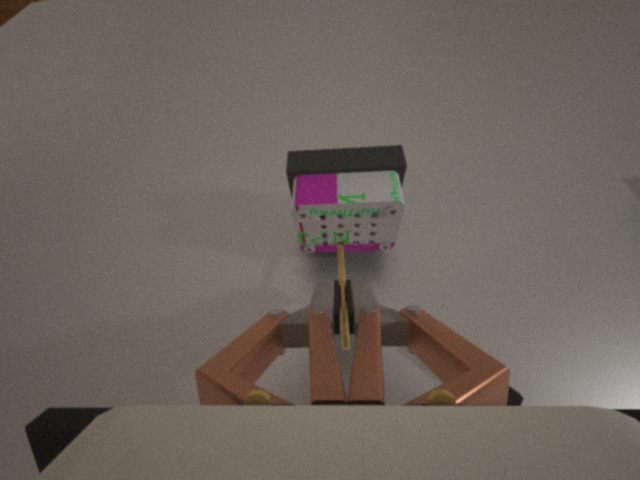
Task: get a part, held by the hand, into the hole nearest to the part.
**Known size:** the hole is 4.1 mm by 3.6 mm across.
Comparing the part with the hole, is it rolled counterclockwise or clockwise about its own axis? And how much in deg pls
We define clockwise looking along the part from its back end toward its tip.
Unclear from this view: probably between 31 deg clockwise and 38 deg counterclockwise. A closer look or another angle would help.

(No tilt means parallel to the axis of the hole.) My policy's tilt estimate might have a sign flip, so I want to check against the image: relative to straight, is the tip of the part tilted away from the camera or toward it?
The tip is tilted away from the camera.

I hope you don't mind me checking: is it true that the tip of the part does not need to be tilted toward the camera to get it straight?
No
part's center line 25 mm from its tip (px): (342, 285)
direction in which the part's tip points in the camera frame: [0.01, -0.74, 0.67]
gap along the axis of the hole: 2 mm
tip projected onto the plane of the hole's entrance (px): (340, 243)
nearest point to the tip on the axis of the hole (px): (340, 246)
